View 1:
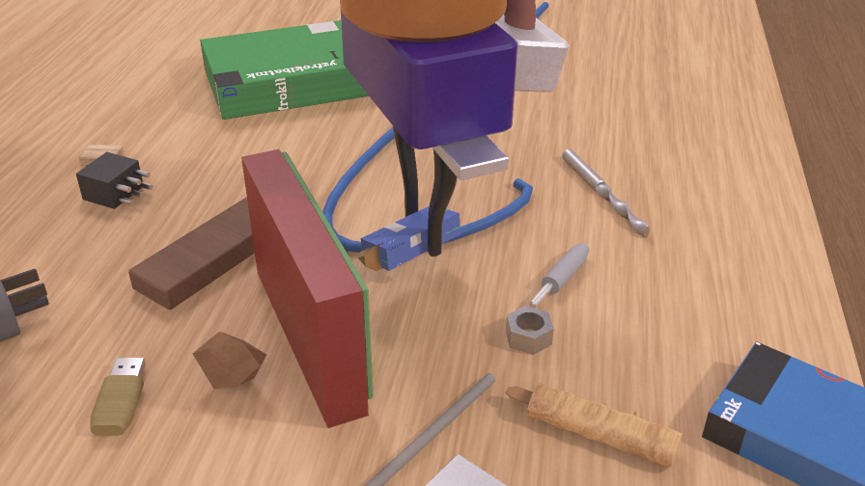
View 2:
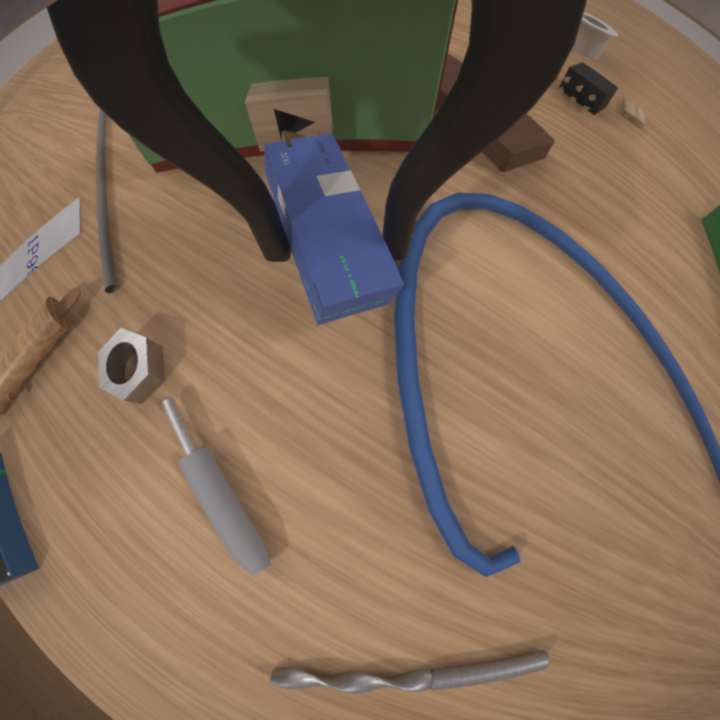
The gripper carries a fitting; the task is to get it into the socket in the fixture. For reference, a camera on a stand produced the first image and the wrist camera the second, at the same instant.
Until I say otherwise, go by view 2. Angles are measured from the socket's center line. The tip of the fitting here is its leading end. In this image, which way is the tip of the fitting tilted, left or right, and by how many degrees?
Left, 21 degrees

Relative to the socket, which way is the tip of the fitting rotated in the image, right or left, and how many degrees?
Left, 21 degrees

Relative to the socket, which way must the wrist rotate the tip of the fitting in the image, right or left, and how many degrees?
Right, 21 degrees

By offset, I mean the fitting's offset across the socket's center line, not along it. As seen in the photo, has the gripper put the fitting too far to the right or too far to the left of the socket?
It has put it too far to the right.

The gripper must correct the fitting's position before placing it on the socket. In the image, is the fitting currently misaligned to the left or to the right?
To the right

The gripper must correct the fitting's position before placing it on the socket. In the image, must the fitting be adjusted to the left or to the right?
To the left

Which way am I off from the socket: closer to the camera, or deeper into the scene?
Closer to the camera.

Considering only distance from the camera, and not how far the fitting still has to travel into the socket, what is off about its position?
It is too close to the camera

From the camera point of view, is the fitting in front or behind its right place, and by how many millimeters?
In front, 2.7 mm

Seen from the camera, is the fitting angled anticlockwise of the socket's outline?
No

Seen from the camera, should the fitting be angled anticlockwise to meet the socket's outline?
Yes

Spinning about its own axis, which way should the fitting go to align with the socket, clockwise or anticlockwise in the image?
It should go anticlockwise.
